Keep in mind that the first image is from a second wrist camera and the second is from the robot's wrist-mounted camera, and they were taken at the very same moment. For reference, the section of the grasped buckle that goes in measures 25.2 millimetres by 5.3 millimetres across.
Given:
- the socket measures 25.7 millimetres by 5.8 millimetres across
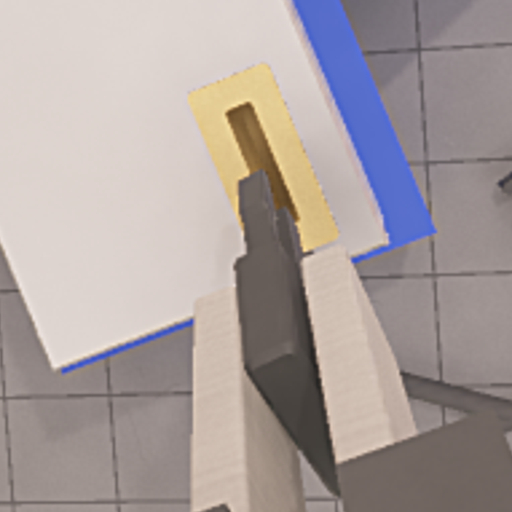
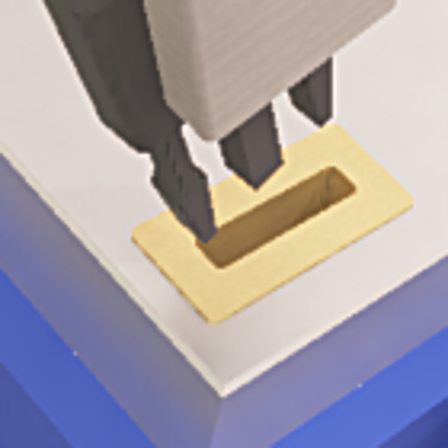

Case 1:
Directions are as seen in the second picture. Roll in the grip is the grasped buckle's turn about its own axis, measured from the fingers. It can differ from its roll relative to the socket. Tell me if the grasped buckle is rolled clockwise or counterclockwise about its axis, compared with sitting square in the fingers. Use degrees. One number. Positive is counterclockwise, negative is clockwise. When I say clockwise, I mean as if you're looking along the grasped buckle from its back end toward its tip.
+5
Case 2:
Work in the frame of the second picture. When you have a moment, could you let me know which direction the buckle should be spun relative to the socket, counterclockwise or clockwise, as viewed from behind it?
Clockwise
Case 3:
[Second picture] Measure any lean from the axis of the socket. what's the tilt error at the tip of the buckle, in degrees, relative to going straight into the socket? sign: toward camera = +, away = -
-17°
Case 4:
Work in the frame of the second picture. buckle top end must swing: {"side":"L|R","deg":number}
{"side":"R","deg":13}
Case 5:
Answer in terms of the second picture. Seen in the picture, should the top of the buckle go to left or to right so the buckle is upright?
right
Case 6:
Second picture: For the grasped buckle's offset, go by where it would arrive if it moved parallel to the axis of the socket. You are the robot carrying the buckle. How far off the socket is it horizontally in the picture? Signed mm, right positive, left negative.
-4.4 mm
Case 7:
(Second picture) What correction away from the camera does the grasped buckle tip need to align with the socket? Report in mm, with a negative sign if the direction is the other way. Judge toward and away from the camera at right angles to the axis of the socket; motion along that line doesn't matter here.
+6.4
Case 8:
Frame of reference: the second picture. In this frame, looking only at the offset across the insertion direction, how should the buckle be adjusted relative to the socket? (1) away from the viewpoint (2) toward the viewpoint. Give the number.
1
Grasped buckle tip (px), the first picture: (278, 220)
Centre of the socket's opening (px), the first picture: (262, 166)
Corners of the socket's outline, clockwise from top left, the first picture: (223, 111), (250, 100), (301, 221), (274, 231)
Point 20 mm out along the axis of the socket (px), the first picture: (257, 190)
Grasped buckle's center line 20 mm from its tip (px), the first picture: (292, 294)
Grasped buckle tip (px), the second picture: (255, 166)
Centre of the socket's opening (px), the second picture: (278, 215)
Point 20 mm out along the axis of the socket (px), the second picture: (307, 103)
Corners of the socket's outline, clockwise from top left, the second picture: (191, 241), (333, 163), (360, 190), (219, 271)
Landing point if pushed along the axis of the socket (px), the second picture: (238, 242)
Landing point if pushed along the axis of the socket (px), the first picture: (280, 201)
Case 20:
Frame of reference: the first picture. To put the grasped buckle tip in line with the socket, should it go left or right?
Left
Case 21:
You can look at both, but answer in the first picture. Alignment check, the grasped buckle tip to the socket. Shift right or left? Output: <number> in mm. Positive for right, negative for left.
-3.6
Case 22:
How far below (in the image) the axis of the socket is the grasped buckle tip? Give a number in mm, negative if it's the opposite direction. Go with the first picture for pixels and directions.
+6.9
